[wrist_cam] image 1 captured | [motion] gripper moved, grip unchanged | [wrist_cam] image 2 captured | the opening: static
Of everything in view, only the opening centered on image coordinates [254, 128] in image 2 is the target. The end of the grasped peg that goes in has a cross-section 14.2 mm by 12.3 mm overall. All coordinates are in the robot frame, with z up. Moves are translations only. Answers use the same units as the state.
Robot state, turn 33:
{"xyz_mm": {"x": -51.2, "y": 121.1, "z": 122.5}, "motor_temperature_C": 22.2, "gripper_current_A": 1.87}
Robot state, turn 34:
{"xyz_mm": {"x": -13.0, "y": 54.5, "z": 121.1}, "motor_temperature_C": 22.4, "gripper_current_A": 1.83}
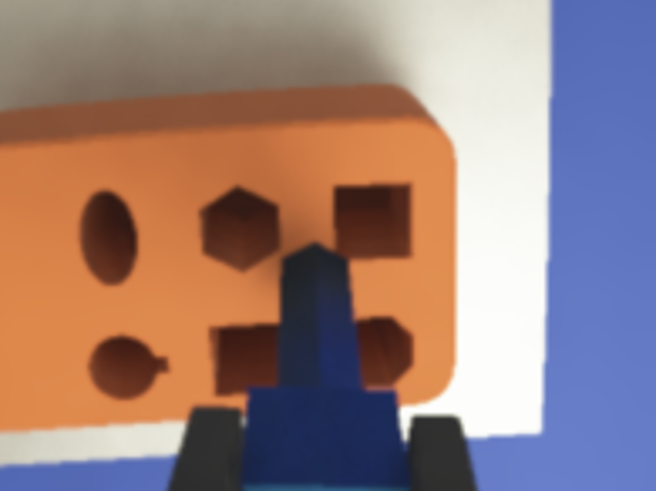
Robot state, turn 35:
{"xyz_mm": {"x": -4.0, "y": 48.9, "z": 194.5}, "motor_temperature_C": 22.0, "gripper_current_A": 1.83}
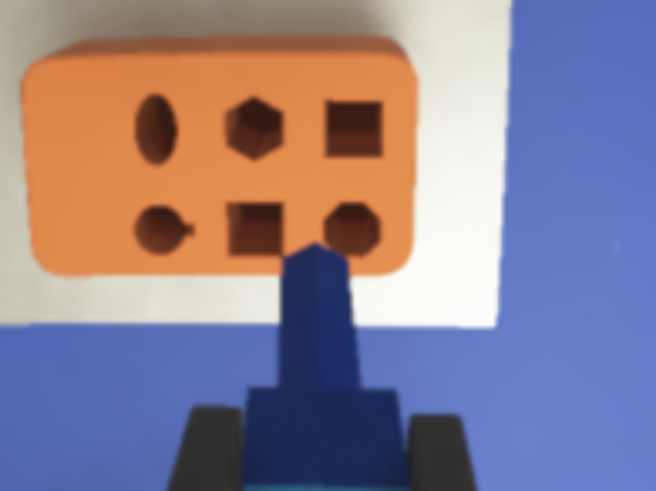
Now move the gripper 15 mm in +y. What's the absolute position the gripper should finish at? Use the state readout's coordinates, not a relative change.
{"x": -4.0, "y": 63.9, "z": 194.5}
